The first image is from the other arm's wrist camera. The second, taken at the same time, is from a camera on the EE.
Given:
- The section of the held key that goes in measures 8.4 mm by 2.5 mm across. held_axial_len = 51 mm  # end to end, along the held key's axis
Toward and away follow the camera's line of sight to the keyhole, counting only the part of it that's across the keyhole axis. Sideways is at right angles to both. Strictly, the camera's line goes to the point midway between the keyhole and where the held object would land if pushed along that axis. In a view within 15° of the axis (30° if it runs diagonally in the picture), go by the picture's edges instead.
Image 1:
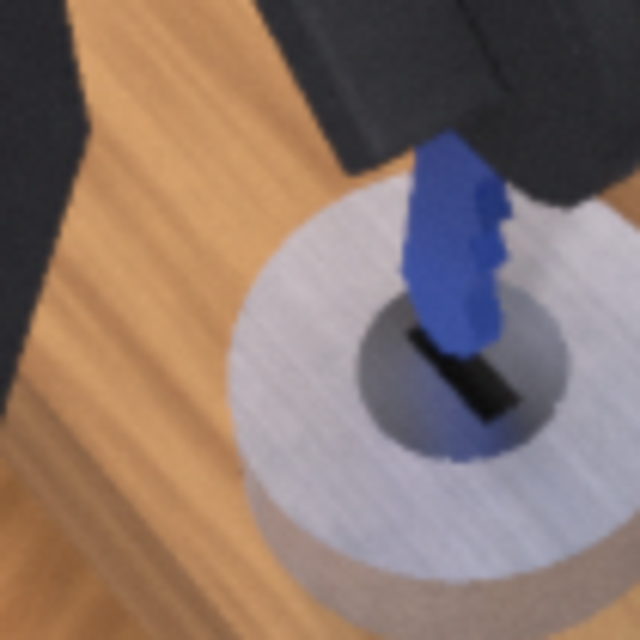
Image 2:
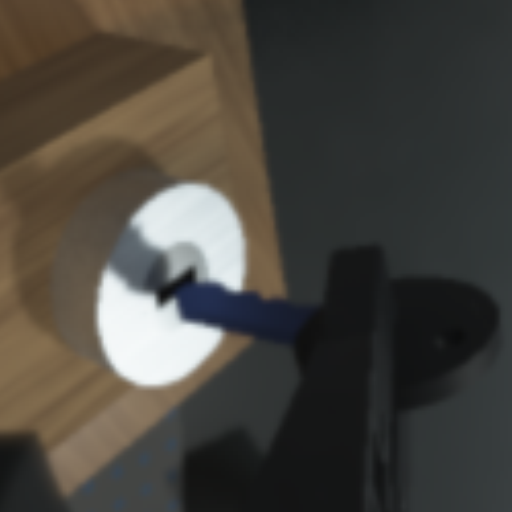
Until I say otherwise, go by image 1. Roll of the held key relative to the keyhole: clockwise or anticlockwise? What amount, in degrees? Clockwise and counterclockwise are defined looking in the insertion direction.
Clockwise, 2°

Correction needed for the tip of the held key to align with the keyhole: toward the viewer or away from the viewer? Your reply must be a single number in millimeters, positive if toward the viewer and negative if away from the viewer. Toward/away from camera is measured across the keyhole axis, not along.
1.4

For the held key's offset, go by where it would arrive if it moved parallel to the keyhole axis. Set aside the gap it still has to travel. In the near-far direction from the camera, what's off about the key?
It's too far from the camera.

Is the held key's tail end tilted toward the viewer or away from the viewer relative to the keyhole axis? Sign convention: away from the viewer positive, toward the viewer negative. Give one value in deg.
2

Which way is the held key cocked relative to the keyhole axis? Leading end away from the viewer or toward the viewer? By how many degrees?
Toward, 2°

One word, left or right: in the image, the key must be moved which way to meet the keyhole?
right

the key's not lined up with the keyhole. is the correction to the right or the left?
to the right

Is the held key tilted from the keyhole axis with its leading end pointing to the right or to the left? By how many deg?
Left, 7°

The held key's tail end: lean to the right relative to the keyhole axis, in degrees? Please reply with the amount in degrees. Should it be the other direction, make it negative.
7
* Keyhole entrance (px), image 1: [462, 367]
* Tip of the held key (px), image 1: [448, 331]
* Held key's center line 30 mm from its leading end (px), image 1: [486, 71]
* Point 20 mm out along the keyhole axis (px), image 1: [449, 215]
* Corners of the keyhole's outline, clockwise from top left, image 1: [402, 334], [440, 308], [523, 400], [485, 427]
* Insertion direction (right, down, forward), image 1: [0.06, 0.53, 0.85]
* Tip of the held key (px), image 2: [182, 296]
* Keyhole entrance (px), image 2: [176, 286]
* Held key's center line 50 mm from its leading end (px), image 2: [483, 354]
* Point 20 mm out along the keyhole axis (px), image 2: [280, 325]
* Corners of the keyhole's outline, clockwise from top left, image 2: [153, 293], [194, 263], [197, 280], [157, 310]
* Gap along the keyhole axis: 2.7 mm
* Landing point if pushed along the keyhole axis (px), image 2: [169, 291]
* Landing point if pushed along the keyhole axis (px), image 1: [450, 350]
